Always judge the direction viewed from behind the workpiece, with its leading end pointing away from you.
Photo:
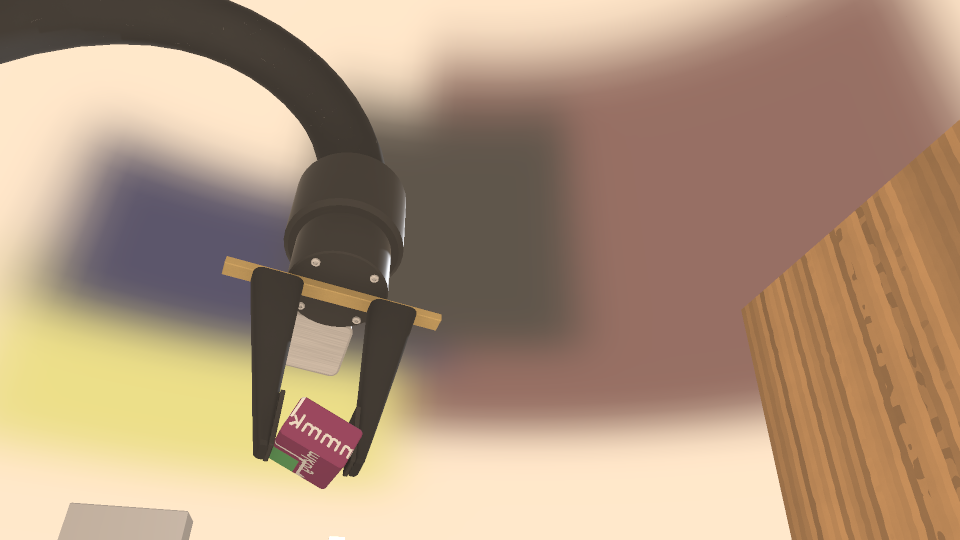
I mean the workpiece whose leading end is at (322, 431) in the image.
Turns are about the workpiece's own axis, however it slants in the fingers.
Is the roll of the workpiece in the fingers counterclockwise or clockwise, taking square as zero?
Counterclockwise
